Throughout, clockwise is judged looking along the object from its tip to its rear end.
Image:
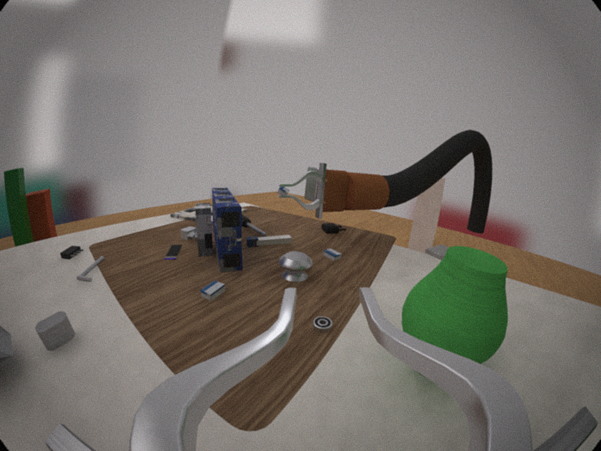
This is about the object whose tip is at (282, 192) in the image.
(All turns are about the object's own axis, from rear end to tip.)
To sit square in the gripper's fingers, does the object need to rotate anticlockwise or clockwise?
anticlockwise
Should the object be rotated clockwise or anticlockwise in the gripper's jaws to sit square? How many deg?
28° anticlockwise
